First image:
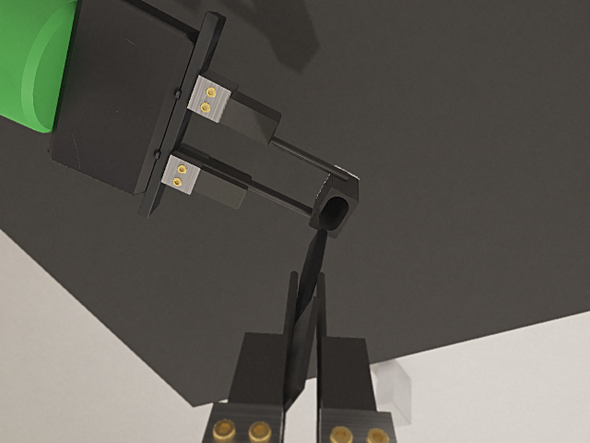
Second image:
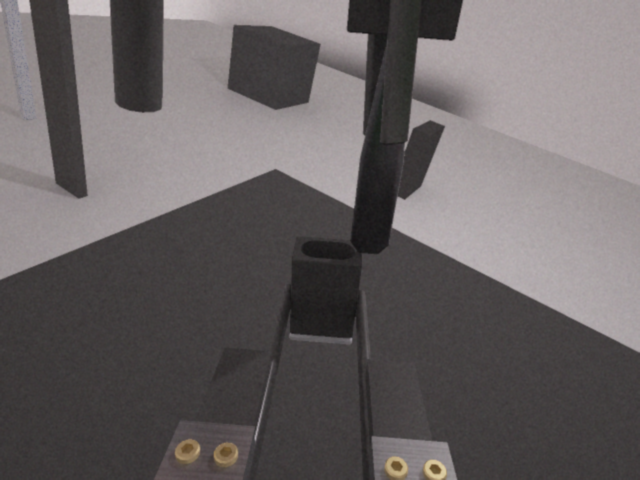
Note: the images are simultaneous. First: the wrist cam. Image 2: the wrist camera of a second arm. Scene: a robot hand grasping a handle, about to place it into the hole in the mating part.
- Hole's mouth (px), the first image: [333, 213]
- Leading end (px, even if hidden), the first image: [319, 236]
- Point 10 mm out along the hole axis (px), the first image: [332, 221]
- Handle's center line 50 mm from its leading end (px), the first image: [306, 290]
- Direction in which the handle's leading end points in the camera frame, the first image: [0.15, -0.41, 0.90]
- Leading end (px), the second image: [368, 251]
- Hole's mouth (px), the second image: [327, 249]
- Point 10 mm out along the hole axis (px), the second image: [329, 226]
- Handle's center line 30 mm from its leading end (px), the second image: [379, 176]
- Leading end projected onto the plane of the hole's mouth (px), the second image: [368, 253]
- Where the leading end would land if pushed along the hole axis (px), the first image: [319, 236]

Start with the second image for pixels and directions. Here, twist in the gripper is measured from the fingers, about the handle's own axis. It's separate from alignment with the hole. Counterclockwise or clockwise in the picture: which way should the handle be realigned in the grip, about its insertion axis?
counterclockwise

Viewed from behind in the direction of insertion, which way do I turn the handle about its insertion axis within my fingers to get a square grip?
Anticlockwise

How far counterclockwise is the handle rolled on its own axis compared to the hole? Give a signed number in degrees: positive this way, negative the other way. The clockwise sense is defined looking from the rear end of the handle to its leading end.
0

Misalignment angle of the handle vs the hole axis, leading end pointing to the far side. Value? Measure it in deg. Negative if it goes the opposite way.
+1

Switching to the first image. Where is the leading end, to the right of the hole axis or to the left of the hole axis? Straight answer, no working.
Left

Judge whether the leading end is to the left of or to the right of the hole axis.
Left

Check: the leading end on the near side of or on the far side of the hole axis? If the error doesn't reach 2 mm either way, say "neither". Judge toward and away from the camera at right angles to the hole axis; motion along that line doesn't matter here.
Far side

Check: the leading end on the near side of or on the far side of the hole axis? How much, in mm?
Far side, 14.1 mm
